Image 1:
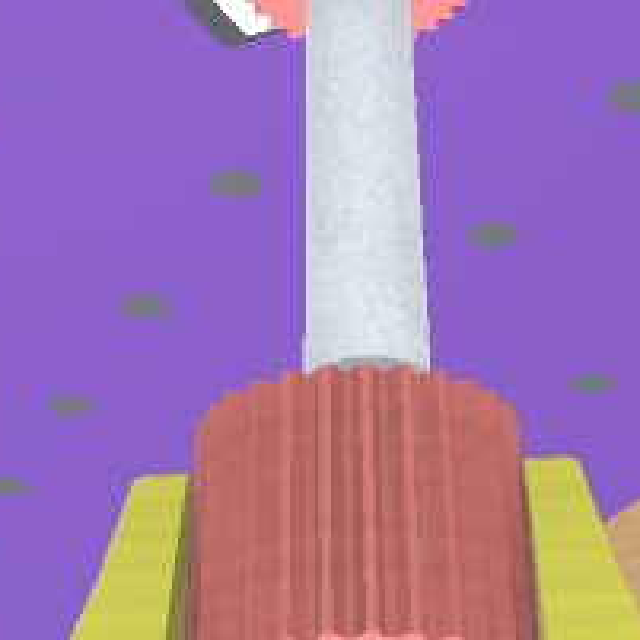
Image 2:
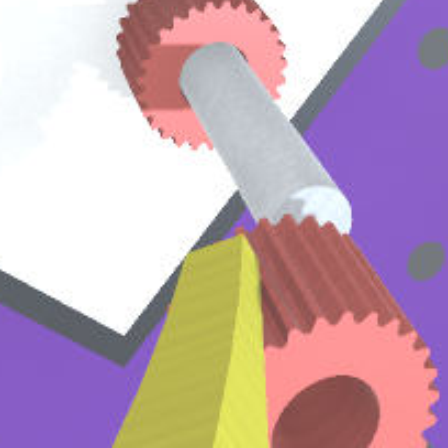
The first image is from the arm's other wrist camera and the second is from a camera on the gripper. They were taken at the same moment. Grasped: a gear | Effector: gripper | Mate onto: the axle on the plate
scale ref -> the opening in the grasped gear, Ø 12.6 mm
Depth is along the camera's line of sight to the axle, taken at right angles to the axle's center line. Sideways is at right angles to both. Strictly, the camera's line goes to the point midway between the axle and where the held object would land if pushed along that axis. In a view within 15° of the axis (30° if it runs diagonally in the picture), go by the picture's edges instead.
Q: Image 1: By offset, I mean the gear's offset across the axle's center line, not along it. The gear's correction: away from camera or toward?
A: Away from the camera.
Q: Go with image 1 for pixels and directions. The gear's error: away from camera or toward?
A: Toward the camera.
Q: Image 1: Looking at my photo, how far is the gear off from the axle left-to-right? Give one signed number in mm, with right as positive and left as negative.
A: -1.1 mm
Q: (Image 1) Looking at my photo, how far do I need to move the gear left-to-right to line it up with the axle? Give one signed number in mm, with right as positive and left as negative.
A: +1.1 mm
